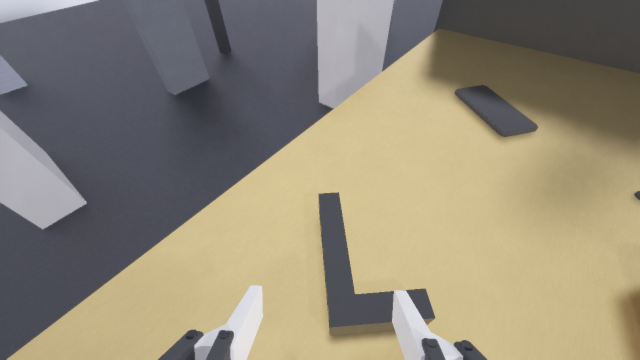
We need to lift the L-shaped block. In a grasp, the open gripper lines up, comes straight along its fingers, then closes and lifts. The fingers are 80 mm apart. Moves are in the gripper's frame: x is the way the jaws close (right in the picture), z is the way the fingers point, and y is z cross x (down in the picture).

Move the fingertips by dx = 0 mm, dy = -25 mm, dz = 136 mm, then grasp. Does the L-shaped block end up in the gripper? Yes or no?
No

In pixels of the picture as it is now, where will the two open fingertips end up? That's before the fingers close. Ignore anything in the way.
(293, 206) and (365, 208)

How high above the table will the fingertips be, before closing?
41 mm
